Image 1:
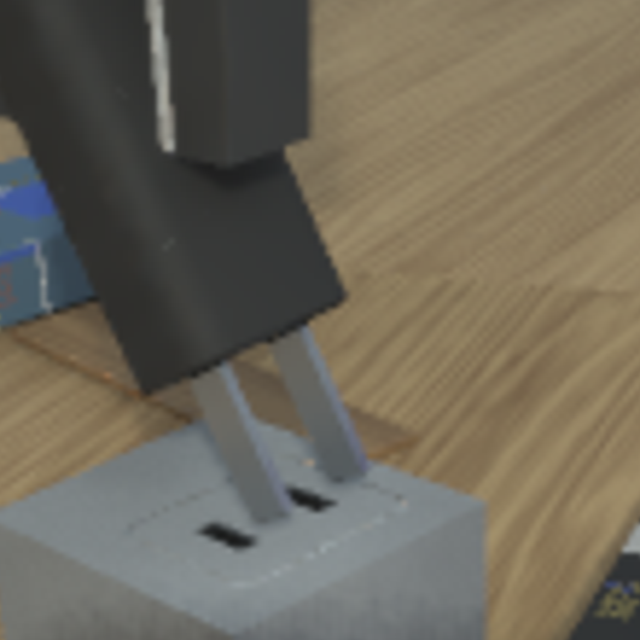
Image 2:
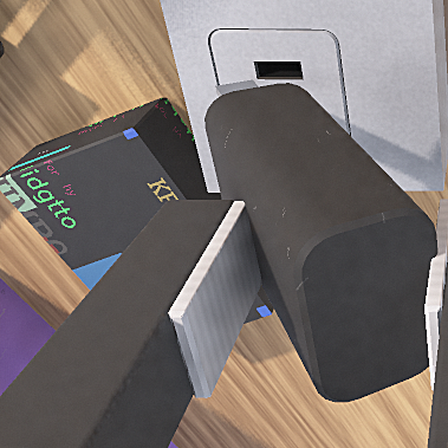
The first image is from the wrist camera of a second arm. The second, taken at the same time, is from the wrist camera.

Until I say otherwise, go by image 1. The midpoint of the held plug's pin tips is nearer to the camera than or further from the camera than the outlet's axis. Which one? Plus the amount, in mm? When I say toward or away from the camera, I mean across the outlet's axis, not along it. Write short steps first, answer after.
Image 1: tip at [314, 498], outlet at [266, 516]
Image 2: tip at [241, 119], outlet at [284, 103]
Let g be the gap along the axis, d the offset away from image 1's camera, and s the offset to the right in image 1
s ≈ 5.8 mm
In image 1 it looks 1.7 mm out along the axis: 0.9 g + 0.45 d - 0.01 s = 1.7
In image 2 it looks -4.7 mm across the axis (right is positive): 0.99 d - 0.13 s = -4.7
Solving: g = 3.9 mm, d = -4.0 mm
Final answer: nearer, 4.0 mm
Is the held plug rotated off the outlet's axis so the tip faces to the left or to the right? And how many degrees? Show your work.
Tip at [314, 498]
50 mm back along its center line: [130, 93]
If it were straight, that would be at [291, 51]
The difference has a component of 167.7 px to the left
At about 9.38 px/mm, that's 167.7 / 9.38 = 17.9 mm
Its back end leans asin(17.9 / 50) = 21° that way, so its tip points to the right
Final answer: right, 21°
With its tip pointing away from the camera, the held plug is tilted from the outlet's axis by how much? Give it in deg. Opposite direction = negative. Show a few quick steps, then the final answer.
If it were straight, the held plug would be seen about 64° from end-on
It's seen about 86° from end-on
Its back end leans 86 - 64 = 22° further from the camera, so its tip points nearer to the camera
Final answer: -22
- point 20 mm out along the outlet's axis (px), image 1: [255, 359]
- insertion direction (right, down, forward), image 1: [0.10, 0.84, 0.54]
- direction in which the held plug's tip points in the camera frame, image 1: [0.43, 0.89, 0.15]
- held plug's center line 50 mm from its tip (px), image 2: [332, 248]
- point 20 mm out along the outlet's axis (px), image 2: [253, 152]
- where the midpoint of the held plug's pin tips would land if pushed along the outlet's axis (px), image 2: [247, 110]
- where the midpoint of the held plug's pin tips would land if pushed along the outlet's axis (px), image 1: [315, 528]
